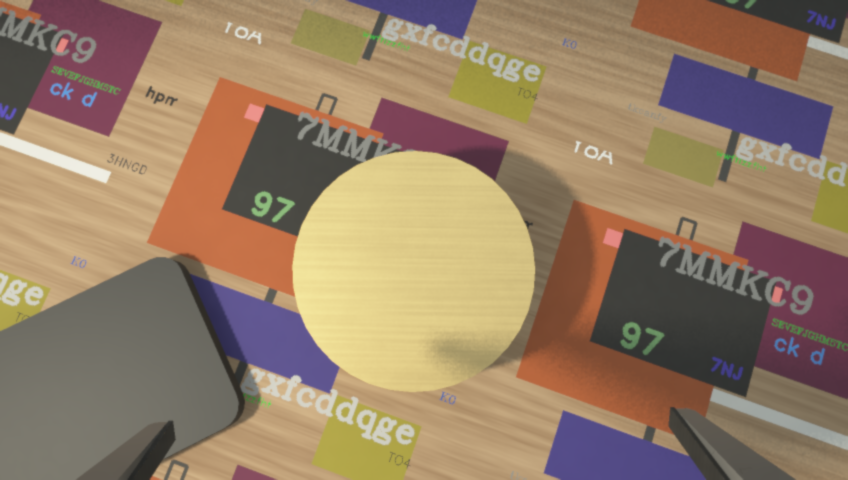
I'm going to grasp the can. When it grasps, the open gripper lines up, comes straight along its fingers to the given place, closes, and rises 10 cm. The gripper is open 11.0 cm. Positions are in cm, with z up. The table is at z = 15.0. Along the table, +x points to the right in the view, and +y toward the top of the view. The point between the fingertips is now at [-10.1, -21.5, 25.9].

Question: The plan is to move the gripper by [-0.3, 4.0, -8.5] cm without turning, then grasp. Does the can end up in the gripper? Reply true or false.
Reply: true

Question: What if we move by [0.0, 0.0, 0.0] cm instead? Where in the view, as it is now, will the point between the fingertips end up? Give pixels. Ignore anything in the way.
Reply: [420, 423]

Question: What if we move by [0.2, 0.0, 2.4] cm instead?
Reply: [433, 438]
